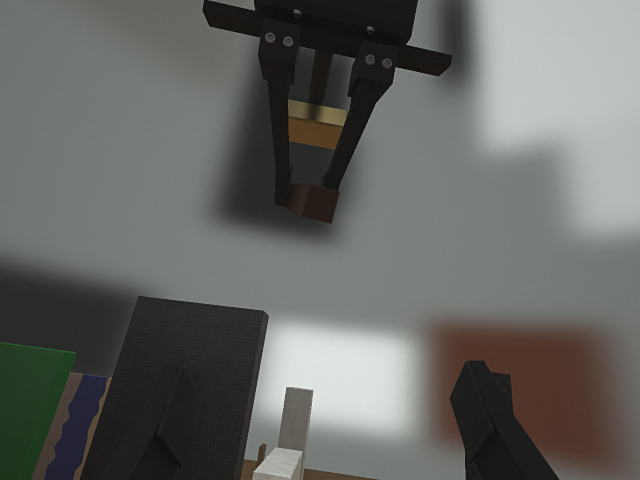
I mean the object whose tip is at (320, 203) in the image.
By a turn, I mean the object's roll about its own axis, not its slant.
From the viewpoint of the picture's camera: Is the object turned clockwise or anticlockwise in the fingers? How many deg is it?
5° clockwise
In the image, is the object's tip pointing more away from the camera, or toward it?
toward
